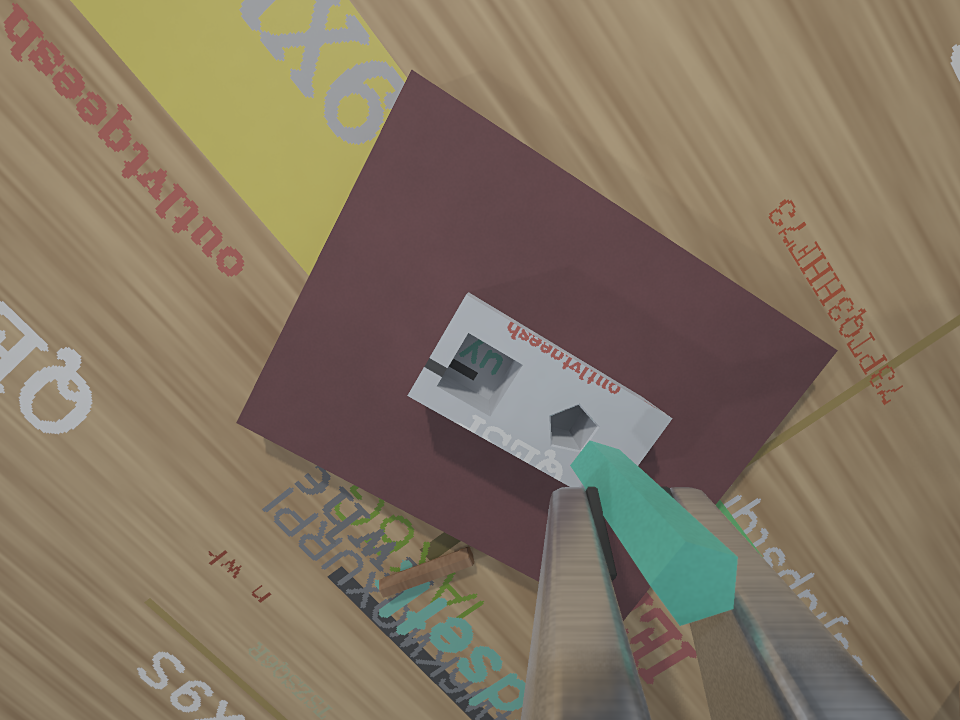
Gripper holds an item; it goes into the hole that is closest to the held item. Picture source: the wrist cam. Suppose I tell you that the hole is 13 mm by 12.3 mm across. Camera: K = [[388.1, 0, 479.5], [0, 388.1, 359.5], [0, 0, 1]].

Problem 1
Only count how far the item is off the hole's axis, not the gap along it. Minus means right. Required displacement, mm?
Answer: 3.5 mm
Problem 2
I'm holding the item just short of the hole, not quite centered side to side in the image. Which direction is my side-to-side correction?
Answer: Leftward.
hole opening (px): (572, 429)
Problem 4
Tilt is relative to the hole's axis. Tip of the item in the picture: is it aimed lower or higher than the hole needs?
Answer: lower
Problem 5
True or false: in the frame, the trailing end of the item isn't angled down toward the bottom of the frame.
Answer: True
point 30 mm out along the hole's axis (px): (608, 488)
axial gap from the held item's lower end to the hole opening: 11.4 mm
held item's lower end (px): (596, 465)
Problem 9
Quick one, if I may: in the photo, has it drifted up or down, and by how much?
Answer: Down, 4.6 mm
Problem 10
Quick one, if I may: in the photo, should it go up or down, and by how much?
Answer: Up, 4.6 mm
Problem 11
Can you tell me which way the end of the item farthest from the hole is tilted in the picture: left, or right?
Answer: Right
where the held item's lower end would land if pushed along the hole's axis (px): (584, 445)
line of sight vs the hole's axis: 25 deg
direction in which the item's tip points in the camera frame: [-0.03, -0.12, 0.99]
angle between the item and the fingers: 38 deg
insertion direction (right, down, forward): [0.00, -0.20, 0.98]
